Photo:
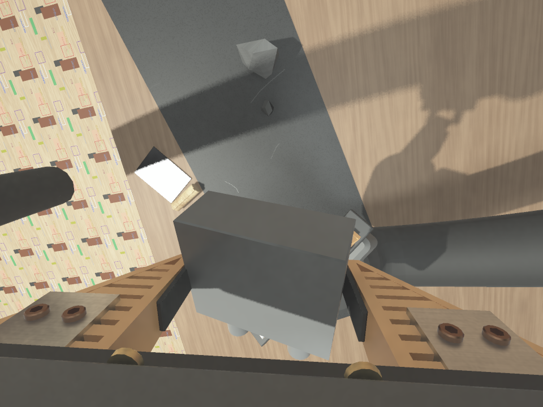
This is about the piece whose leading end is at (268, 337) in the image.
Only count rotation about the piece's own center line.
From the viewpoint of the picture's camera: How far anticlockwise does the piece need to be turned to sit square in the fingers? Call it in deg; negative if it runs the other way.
+18
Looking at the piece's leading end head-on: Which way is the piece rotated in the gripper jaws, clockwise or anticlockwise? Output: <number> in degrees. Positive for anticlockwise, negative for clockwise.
+18
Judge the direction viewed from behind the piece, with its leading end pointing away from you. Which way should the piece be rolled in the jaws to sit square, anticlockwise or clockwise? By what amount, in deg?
Anticlockwise, 18°
